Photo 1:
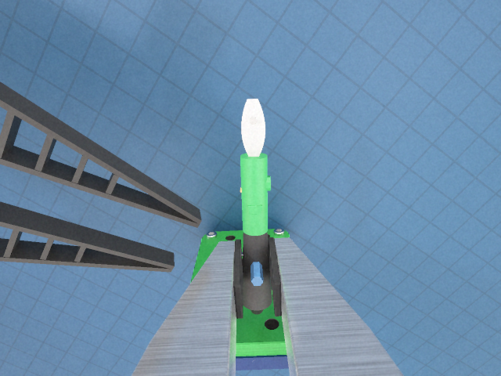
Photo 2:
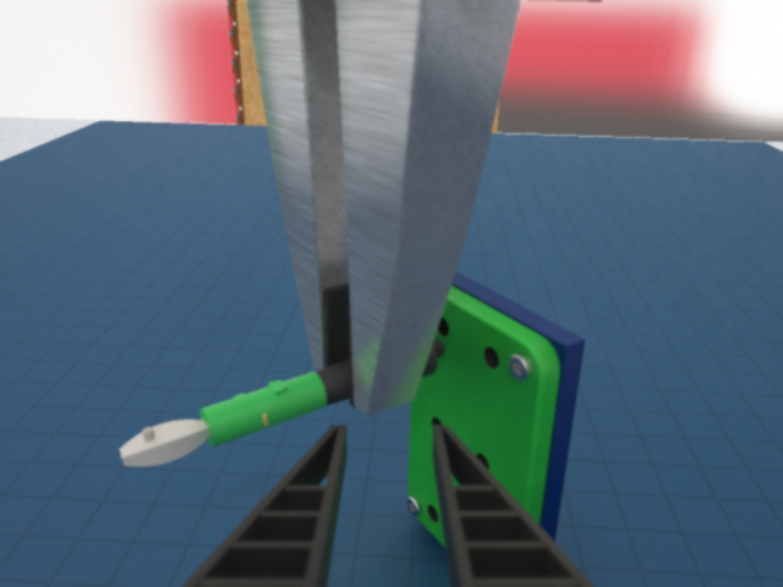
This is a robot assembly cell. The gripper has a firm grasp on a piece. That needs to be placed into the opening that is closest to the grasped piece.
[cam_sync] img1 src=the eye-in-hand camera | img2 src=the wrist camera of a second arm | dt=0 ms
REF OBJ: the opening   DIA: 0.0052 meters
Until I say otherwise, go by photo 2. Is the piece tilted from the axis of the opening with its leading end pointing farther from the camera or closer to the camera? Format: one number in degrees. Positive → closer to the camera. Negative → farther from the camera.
3
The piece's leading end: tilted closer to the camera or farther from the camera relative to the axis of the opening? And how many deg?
closer, 3°
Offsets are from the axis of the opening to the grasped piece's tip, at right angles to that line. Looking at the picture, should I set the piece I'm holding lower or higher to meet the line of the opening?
higher
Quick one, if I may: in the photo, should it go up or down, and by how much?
Up, 4.9 mm
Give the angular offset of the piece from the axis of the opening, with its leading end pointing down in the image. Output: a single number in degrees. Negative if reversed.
-1
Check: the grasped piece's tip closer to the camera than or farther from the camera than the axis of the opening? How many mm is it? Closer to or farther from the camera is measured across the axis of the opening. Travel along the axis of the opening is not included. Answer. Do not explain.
closer, 3.1 mm
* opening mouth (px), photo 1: x=271, y=324
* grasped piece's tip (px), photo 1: x=256, y=310
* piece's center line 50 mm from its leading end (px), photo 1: x=254, y=184
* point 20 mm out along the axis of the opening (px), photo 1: x=270, y=280
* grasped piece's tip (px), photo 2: x=440, y=347
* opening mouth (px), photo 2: x=442, y=326
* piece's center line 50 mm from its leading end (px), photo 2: x=250, y=413
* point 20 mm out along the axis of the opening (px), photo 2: x=377, y=346
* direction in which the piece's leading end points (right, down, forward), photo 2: [0.84, -0.25, 0.48]
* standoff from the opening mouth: 4.7 mm
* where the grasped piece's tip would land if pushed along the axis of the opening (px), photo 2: x=454, y=342
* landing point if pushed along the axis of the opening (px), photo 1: x=257, y=319
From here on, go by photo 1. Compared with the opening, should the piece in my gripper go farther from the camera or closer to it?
It should go closer to the camera.
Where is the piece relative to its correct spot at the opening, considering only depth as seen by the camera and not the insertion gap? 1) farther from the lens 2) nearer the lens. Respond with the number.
1
